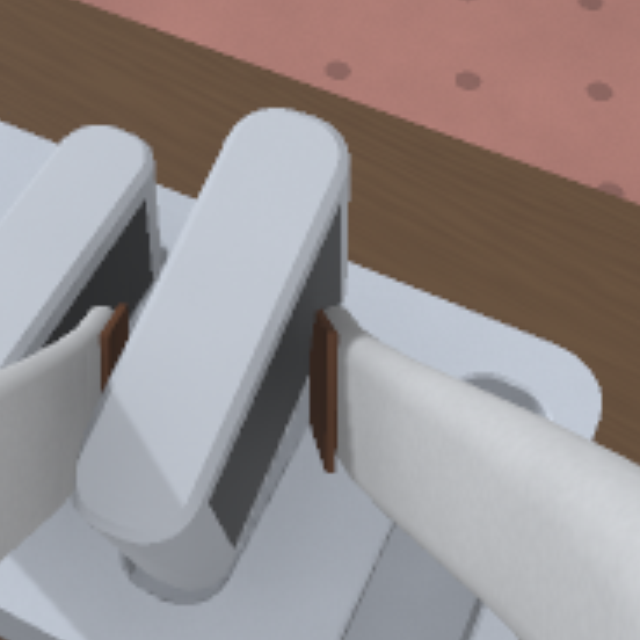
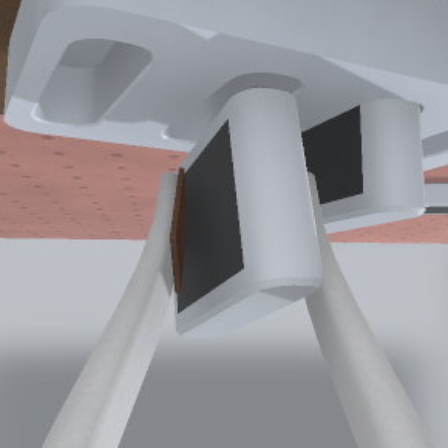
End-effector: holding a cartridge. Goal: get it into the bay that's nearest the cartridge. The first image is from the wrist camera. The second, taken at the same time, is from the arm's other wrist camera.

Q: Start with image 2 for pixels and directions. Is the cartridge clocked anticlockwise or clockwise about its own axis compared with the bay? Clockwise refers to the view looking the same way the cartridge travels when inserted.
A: Anticlockwise

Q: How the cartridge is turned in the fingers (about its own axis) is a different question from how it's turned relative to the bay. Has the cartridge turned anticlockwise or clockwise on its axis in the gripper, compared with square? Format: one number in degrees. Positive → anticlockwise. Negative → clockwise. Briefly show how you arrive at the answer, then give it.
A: Across its leading end, its midline runs from (199, 141) to (246, 146)
Square in the fingers, that would run from (197, 146) to (249, 141)
So it's rolled about 24° clockwise
Answer: -24

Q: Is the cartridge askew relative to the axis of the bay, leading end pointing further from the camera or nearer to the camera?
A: Further

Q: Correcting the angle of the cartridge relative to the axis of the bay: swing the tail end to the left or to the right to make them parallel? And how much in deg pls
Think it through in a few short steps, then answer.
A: Leading end at (223, 144)
30 mm back along its center line: (235, 259)
If it were straight, that would be at (222, 264)
The difference has a component of 12.1 px to the right
At about 4.24 px/mm, that's 12.1 / 4.24 = 2.9 mm
Its tail end leans asin(2.9 / 30) = 6° that way, so its leading end points to the left
Answer: 6° left

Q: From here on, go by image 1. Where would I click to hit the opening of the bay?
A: (241, 434)

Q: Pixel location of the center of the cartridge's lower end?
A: (243, 410)

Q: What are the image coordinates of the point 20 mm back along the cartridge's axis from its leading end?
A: (231, 369)

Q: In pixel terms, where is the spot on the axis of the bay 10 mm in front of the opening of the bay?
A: (242, 405)

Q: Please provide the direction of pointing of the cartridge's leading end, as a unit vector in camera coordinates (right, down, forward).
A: [0.10, 0.36, 0.93]

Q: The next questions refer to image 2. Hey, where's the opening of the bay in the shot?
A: (224, 114)

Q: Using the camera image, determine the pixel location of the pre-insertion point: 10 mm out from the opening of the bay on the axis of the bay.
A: (223, 152)

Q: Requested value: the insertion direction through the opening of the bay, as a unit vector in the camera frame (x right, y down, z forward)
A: [0.00, -0.98, 0.18]

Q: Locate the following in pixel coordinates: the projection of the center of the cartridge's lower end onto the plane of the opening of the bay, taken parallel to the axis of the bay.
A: (223, 114)

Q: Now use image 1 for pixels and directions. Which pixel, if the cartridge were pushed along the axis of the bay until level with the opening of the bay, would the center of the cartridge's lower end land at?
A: (242, 433)

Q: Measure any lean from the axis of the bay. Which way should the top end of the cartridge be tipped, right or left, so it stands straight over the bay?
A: It should be tipped right.

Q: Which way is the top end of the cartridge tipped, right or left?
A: It's tipped left.

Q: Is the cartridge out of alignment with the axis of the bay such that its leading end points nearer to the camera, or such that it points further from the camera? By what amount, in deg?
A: 12° further

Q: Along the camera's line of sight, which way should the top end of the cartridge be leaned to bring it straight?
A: Away from the camera
